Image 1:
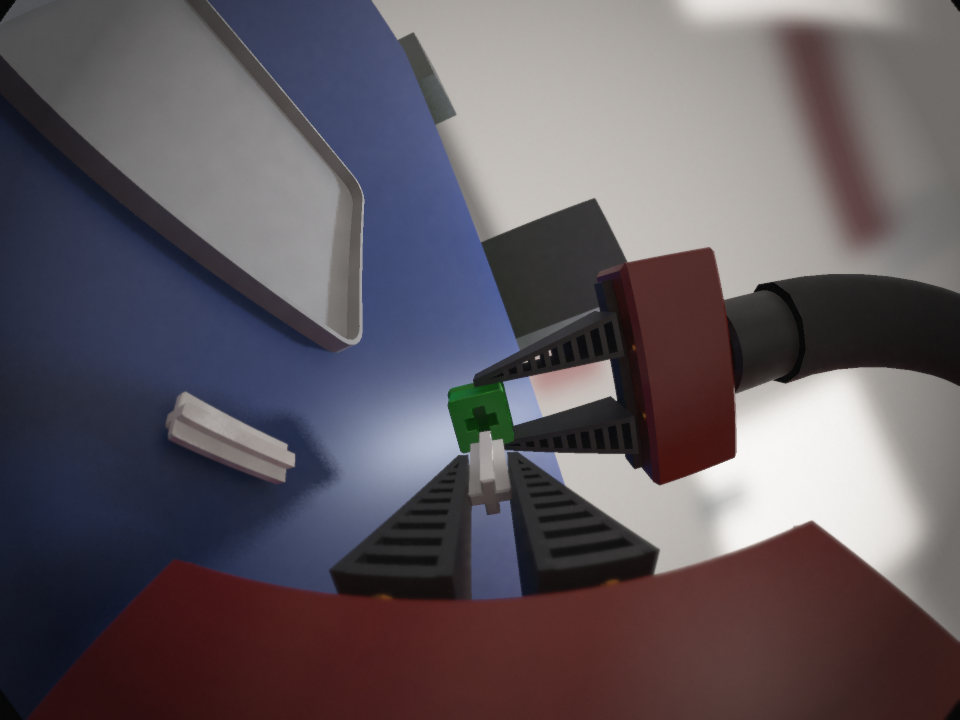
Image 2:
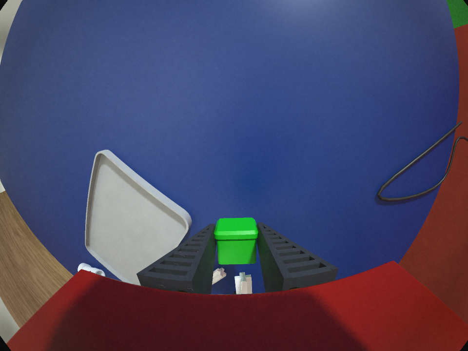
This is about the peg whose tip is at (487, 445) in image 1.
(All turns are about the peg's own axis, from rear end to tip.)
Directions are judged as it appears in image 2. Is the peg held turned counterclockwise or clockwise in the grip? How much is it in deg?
Clockwise, 6°
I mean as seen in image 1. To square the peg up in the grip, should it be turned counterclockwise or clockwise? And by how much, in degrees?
Clockwise, 6°
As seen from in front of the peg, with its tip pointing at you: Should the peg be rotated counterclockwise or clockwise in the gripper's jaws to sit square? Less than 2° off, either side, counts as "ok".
Counterclockwise
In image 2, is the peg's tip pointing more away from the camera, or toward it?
Toward
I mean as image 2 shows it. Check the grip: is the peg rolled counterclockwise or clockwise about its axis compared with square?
Clockwise
